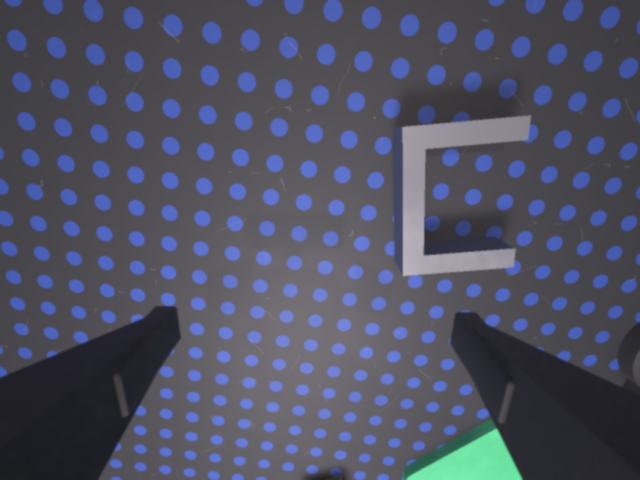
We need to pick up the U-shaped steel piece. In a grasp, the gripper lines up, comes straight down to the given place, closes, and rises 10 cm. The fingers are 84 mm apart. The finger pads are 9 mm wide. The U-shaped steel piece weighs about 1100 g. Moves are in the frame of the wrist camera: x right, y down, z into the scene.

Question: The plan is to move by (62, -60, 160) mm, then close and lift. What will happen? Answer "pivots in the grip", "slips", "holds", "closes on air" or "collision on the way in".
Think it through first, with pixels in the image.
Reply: Open fingertips: (342, 198) and (444, 200)
Their height above the table: 14 mm
Way in: clear.
The fingers overlap it by 18 mm from their tips.
Width at the pads: 16 mm
Once gripped, the pads press on it head-on.
Weight: about 1100 g
Center of mass: (439, 199), 25 mm horizontally from the middle of where it's gripped
The pads can hold that.
Answer: holds

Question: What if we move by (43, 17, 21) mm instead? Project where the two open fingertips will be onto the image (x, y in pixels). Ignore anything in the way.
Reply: (318, 352) and (541, 356)

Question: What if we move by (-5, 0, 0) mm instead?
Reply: (164, 322) and (436, 328)

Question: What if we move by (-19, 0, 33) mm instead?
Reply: (170, 301) and (373, 305)

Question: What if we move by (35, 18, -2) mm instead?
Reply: (291, 384) and (568, 389)

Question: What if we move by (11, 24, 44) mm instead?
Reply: (248, 350) and (435, 353)

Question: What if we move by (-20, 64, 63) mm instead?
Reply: (196, 415) and (361, 418)

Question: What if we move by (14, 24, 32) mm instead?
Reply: (250, 361) and (454, 365)

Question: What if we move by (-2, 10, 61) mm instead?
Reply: (230, 310) and (397, 314)
